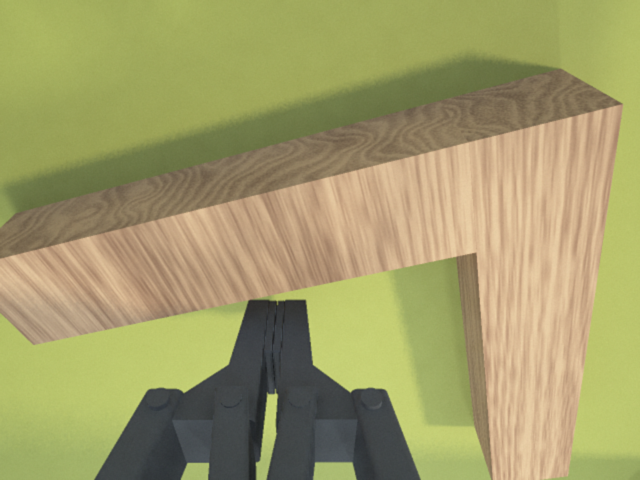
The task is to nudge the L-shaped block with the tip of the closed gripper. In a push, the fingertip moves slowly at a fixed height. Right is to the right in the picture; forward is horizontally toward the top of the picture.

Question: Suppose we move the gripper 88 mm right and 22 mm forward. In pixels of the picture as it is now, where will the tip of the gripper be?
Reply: (618, 261)

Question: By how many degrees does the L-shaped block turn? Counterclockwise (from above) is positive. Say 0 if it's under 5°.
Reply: 0

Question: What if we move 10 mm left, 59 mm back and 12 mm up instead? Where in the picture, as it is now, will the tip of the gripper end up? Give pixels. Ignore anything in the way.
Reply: (258, 467)
